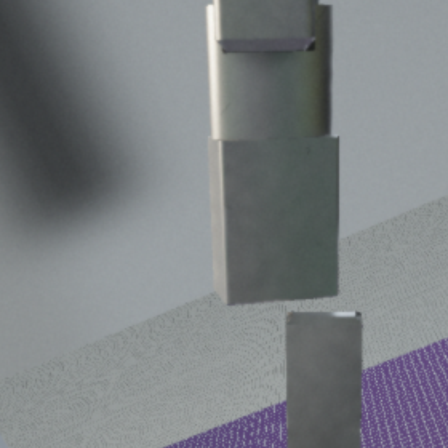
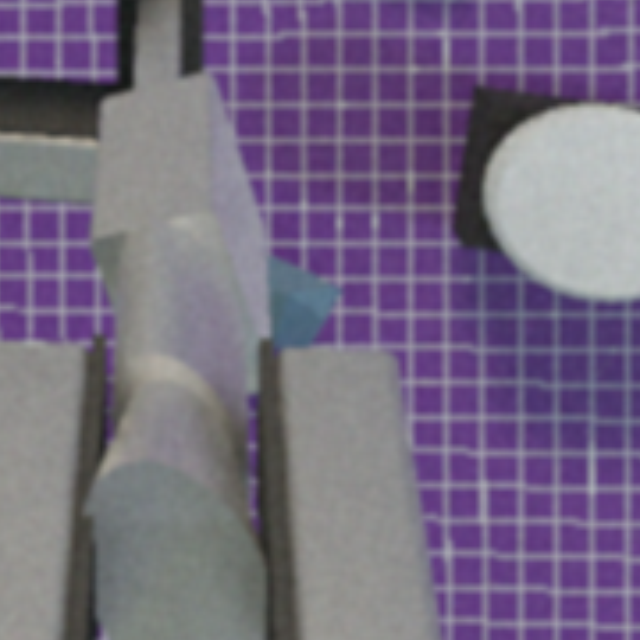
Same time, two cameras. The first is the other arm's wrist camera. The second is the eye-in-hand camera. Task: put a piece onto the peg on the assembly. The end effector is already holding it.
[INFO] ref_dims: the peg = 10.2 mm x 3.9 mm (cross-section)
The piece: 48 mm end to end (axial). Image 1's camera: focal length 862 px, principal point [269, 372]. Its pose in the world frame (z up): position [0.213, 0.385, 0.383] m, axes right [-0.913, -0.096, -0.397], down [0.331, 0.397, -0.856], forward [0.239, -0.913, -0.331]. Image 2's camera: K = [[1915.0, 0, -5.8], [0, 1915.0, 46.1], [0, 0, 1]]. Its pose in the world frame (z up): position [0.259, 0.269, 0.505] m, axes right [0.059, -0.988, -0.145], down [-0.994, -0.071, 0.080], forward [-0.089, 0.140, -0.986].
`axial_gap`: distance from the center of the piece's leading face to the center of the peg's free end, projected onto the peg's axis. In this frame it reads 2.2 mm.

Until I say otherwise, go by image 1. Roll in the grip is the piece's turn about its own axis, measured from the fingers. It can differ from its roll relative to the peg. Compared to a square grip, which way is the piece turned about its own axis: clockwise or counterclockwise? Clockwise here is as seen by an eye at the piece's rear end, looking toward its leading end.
Counterclockwise
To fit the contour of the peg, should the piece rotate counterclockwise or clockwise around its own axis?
Clockwise
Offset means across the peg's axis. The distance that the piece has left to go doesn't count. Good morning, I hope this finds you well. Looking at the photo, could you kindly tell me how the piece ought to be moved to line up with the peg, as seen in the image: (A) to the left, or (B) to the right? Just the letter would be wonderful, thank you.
B
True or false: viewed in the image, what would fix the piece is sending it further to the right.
True
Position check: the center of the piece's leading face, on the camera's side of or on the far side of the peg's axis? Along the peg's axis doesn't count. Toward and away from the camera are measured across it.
Far side
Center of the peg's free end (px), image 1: [324, 314]
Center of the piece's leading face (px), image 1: [275, 293]
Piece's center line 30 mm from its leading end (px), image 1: [270, 58]
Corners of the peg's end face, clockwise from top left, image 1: [287, 310], [360, 310], [361, 317], [286, 317]
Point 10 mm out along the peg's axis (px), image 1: [324, 239]
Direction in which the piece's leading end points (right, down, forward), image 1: [0.02, 0.94, 0.34]
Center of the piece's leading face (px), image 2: [183, 165]
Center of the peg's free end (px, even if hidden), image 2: [153, 221]
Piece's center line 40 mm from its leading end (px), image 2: [181, 498]
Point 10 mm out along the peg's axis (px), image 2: [151, 290]
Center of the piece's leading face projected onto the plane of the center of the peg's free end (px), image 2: [184, 152]
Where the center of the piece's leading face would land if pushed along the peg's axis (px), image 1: [275, 309]
